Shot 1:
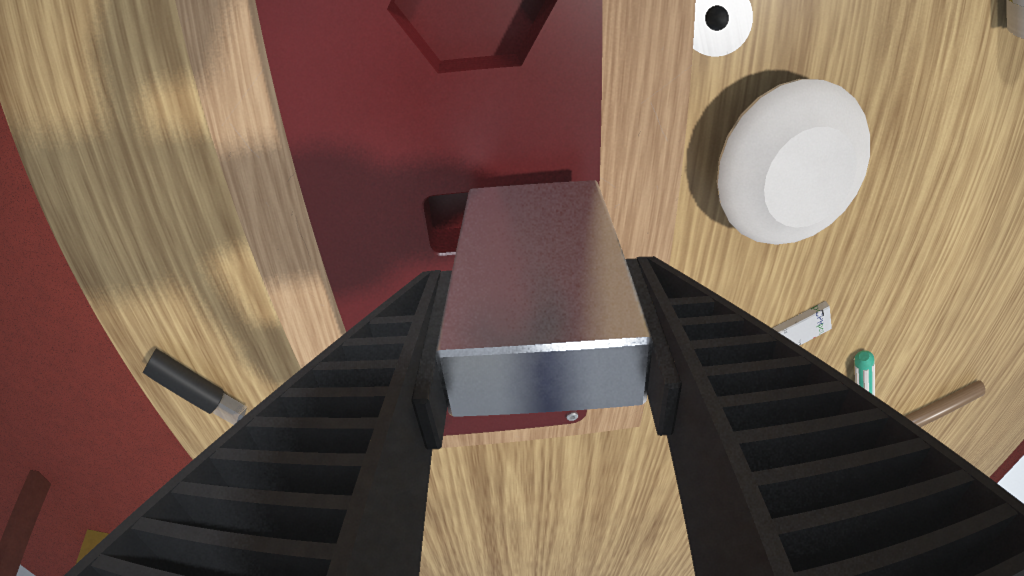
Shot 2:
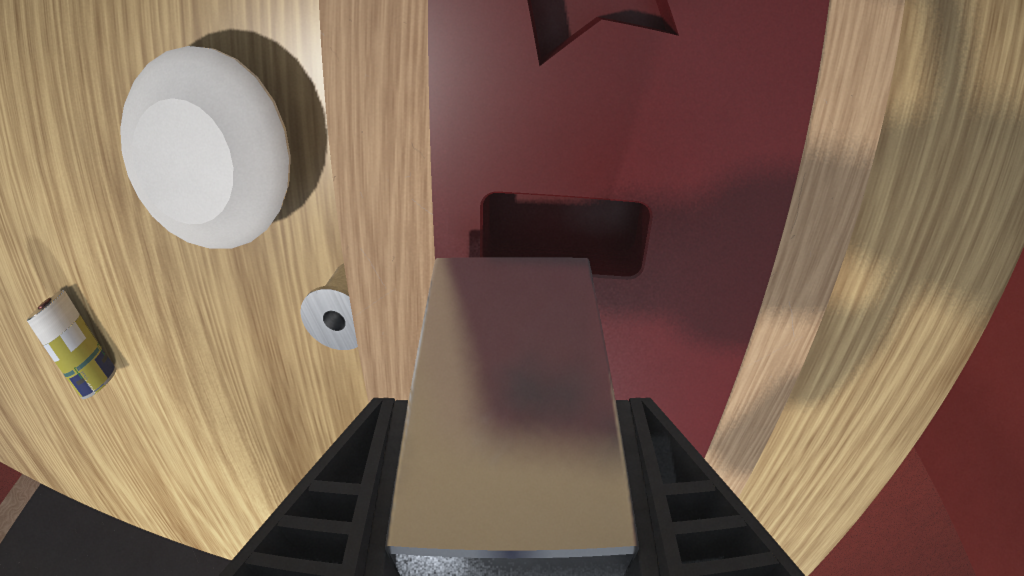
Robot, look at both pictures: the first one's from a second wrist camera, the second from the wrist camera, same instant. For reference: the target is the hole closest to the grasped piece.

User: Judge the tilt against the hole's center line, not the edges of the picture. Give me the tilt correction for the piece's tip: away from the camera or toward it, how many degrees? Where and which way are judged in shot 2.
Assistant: Away from the camera, 6°

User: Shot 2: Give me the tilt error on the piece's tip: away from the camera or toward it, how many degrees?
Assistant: Toward the camera, 6°

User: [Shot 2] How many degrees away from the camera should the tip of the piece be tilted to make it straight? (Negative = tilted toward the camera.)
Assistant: 6°

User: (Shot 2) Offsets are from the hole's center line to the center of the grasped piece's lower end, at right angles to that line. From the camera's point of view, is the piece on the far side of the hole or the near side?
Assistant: The far side

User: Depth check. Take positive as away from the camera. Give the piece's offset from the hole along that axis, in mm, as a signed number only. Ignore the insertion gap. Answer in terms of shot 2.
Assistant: +7.3

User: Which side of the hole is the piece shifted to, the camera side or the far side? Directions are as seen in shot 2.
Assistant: The far side, 7.3 mm.

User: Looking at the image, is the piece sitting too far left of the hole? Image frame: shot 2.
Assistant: Yes

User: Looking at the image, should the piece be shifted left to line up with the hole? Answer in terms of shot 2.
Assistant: No

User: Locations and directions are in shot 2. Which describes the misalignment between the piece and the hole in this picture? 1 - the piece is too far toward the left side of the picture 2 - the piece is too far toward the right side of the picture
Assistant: 1

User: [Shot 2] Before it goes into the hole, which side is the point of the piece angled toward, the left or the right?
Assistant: It's angled toward the left.
